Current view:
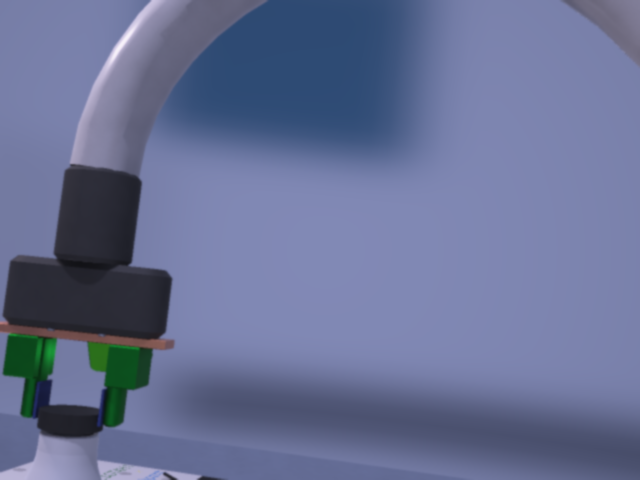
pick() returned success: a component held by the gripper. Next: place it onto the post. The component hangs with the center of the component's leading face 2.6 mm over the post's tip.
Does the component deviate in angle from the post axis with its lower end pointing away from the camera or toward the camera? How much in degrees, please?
0°

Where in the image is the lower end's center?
(70, 428)

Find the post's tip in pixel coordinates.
(70, 432)

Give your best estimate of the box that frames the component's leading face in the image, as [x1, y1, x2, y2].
[36, 422, 102, 434]

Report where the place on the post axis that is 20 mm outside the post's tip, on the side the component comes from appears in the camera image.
(74, 401)

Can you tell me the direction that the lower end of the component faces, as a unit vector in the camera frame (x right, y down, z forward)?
[-0.10, 0.99, -0.08]

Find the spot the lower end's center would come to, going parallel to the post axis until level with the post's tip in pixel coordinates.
(69, 432)

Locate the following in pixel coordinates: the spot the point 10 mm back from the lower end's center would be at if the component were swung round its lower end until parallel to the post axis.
(72, 412)

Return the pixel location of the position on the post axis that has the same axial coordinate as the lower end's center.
(70, 428)

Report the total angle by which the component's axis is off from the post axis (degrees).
0
